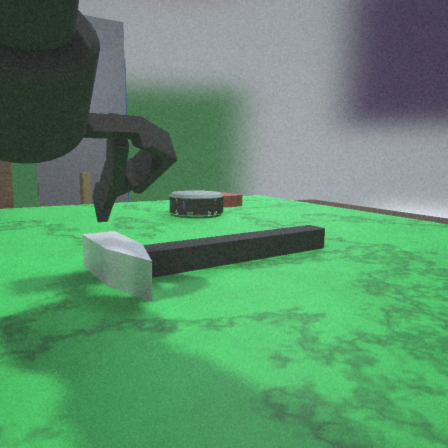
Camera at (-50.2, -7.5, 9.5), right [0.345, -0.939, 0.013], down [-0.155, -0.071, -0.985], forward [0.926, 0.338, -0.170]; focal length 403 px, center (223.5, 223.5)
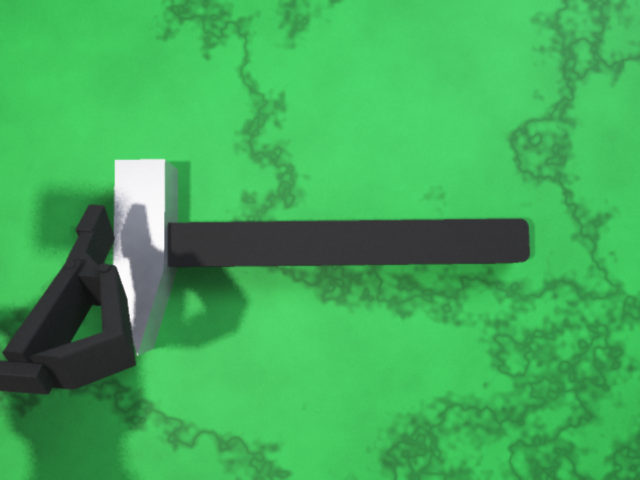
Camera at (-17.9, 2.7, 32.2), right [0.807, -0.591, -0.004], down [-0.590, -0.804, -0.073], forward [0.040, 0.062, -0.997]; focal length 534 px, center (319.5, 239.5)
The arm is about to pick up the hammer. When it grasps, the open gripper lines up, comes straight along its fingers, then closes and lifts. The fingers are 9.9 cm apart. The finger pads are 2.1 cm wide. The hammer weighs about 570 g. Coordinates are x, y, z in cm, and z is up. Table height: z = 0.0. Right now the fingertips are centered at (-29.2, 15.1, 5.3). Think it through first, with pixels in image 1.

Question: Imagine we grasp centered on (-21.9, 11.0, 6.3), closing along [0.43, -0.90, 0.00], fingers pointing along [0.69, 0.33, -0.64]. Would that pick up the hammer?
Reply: Open fingertips: (68, 192) and (191, 193)
Their height above the table: 6.3 cm
Way in: clear.
Between the pads: nothing. They close 3.5 cm to the side of it.
Answer: No.
